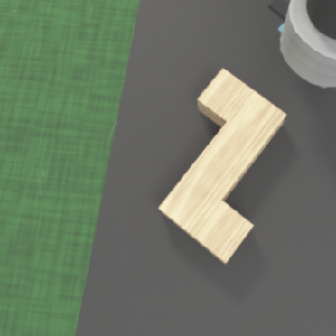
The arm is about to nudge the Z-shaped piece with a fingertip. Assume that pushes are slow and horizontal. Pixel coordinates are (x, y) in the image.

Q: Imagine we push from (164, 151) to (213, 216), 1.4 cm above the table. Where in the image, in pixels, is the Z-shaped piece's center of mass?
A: (224, 163)

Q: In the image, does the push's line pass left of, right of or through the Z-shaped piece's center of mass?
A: Left of it

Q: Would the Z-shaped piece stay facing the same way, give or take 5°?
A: No
